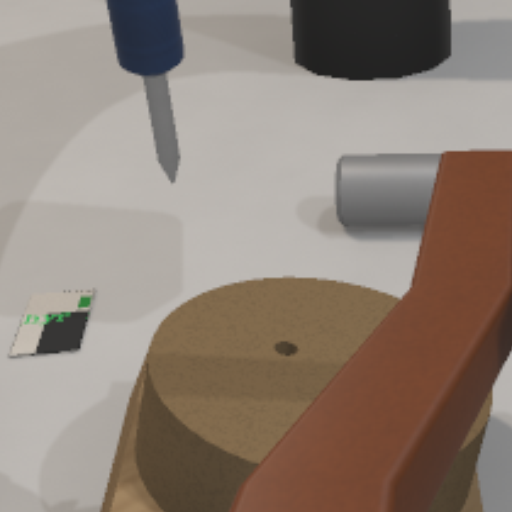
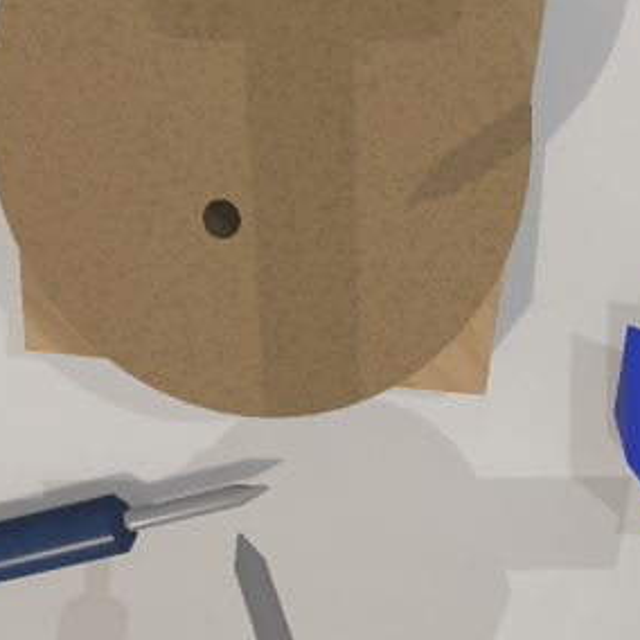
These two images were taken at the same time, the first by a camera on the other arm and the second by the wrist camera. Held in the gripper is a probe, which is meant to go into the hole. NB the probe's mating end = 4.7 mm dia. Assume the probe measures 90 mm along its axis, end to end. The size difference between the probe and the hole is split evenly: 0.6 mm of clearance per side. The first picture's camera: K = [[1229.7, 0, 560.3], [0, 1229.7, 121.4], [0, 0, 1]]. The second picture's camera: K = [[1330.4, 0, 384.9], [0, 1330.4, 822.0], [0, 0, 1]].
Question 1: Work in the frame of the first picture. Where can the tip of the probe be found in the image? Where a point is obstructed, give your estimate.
(173, 182)
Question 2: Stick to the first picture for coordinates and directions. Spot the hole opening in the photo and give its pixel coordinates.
(286, 348)
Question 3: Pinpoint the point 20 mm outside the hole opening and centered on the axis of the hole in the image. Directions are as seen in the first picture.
(299, 277)
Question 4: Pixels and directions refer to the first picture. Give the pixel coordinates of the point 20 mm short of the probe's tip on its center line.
(160, 111)
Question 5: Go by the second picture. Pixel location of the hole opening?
(221, 219)
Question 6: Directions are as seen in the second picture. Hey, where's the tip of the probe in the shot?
(239, 534)
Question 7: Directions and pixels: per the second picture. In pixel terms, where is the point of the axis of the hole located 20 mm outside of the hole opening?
(210, 257)
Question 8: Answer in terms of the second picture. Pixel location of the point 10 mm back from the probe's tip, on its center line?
(255, 580)
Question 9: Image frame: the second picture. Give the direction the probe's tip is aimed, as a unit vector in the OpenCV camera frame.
[-0.28, -0.77, 0.58]
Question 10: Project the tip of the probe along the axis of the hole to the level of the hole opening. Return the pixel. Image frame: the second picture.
(258, 418)
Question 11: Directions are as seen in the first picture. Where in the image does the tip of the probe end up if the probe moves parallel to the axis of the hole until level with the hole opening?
(148, 349)
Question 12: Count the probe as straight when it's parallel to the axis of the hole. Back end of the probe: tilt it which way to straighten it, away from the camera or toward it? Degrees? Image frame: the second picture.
Toward the camera, 9°
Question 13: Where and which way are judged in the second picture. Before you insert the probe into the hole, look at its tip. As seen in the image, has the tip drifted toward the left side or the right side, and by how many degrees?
The left side, 19 degrees
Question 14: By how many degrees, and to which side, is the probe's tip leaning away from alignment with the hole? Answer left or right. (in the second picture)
19 degrees, left
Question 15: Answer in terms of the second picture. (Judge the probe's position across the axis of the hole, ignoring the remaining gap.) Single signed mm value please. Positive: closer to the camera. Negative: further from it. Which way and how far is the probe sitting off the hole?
-29.5
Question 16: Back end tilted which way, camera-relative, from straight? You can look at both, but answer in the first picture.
Toward the camera.
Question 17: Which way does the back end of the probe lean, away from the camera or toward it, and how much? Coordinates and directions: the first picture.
Toward the camera, 17 degrees.
